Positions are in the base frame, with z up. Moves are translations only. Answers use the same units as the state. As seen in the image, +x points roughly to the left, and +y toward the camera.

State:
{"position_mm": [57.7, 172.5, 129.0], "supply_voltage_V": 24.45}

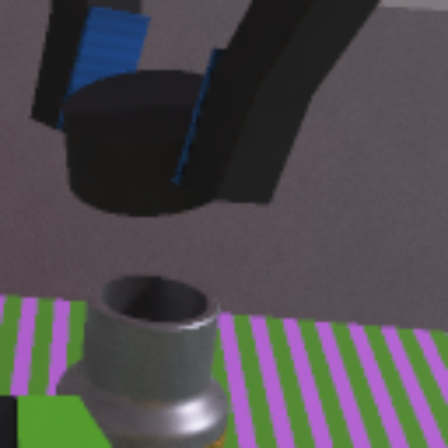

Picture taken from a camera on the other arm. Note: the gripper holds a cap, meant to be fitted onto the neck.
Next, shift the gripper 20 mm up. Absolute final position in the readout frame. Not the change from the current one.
[57.7, 172.5, 149.0]
